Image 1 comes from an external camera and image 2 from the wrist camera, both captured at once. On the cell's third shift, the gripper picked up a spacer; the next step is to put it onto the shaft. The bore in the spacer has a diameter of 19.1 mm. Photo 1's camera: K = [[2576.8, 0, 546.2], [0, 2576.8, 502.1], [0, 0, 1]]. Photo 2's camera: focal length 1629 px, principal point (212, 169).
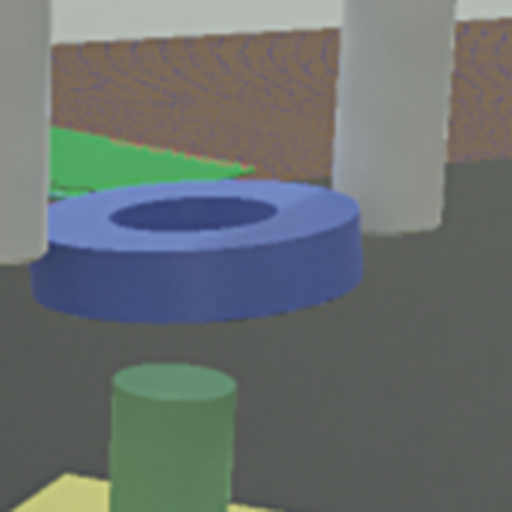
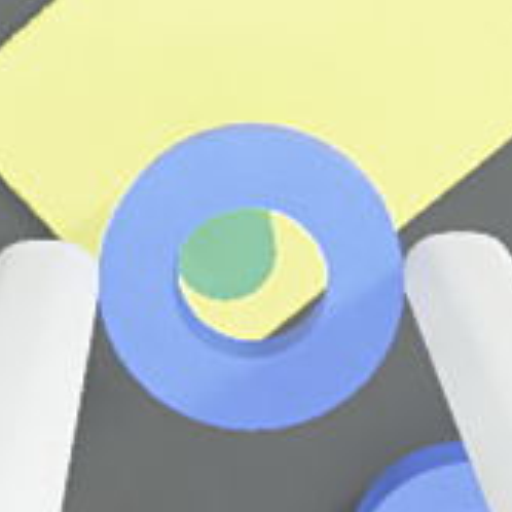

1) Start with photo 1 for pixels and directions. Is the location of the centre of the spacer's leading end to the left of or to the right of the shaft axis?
Right

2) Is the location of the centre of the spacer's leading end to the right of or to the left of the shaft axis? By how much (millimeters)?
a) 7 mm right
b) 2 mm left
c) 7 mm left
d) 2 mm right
d

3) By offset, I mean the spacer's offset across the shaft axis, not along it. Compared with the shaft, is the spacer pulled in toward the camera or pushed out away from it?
Pushed out

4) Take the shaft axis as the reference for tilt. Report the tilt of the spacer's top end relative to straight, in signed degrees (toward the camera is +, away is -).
-2°

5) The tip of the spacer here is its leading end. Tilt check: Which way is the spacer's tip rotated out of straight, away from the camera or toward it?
The tip is rotated 2° toward the camera.

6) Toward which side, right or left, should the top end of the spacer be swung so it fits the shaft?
right

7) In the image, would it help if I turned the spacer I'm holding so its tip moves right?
No
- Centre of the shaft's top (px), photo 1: (174, 381)
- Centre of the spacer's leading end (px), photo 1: (198, 283)
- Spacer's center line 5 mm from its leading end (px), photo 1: (195, 240)
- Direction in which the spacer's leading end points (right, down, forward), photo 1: [0.02, 0.95, 0.32]
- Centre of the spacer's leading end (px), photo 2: (252, 267)
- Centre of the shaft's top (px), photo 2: (225, 252)
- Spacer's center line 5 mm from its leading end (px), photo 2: (250, 277)
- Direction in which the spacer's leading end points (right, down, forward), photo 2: [0.07, -0.19, 0.98]
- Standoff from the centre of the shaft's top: 11 mm
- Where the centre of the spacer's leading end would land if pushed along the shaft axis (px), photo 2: (249, 240)
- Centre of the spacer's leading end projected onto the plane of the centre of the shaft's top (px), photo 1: (194, 375)

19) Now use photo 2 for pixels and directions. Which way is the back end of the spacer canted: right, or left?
It's canted left.

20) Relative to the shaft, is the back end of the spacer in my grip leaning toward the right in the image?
No

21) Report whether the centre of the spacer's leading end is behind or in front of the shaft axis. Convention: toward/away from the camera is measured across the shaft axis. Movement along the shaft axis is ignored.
In front

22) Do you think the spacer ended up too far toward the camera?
Yes
